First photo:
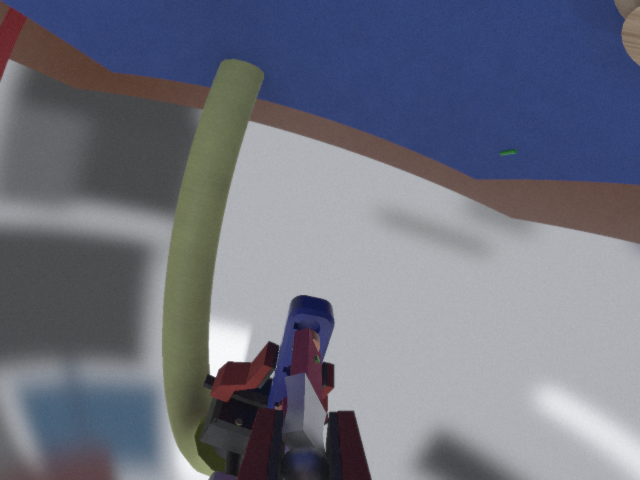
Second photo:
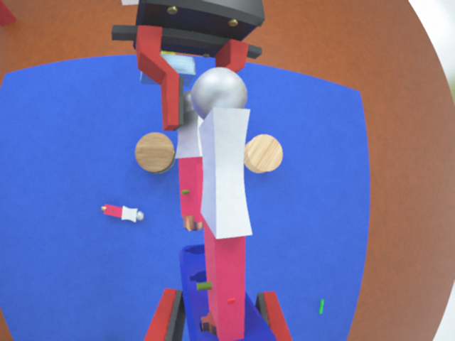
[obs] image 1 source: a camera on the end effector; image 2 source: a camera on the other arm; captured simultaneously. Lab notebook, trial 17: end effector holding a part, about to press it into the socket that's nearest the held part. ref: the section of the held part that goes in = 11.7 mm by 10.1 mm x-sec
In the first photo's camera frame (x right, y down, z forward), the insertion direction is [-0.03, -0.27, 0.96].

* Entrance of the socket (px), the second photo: (198, 249)
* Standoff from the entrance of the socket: 11.5 mm
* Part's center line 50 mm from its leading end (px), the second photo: (191, 135)
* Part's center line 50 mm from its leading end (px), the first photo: (306, 422)

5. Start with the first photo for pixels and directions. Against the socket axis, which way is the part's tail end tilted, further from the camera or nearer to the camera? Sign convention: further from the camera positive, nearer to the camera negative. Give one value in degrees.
0

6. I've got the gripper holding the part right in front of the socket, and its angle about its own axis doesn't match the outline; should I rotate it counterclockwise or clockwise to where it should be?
Rotate it 33° clockwise.

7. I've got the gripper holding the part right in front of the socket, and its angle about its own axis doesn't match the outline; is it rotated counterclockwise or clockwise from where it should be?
It's rotated 33° counterclockwise from where it should be.
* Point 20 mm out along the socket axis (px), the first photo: (308, 353)

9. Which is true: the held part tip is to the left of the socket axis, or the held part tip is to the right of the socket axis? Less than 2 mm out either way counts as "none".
none
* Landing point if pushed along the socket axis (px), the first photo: (308, 323)

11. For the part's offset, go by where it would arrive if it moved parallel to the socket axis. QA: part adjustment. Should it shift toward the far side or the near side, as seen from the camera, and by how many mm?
Far side, 3.2 mm

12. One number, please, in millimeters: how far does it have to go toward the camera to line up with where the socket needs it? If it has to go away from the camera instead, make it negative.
-3.2 mm
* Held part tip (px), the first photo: (308, 336)
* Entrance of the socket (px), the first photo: (308, 328)
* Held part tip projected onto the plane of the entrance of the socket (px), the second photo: (196, 247)
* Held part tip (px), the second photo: (195, 228)
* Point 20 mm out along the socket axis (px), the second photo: (196, 214)
